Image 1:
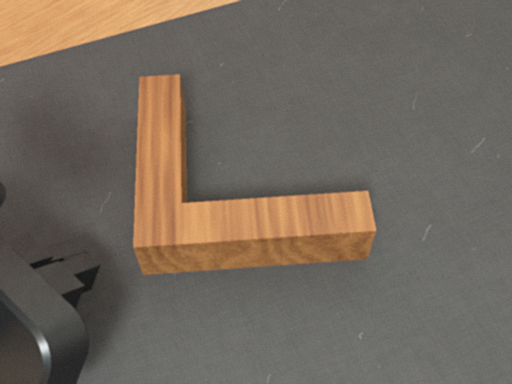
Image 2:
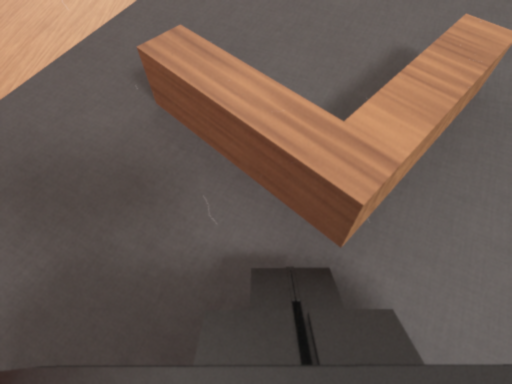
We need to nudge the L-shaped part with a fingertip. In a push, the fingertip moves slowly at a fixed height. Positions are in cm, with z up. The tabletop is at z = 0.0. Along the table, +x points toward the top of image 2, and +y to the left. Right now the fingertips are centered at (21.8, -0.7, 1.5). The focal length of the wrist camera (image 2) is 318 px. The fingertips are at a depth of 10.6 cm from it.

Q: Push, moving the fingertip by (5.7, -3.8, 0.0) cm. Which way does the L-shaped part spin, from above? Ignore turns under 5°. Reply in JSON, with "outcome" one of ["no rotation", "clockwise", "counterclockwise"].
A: {"outcome": "counterclockwise"}

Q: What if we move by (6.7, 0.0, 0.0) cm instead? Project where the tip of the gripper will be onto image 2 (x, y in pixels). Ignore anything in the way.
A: (280, 139)
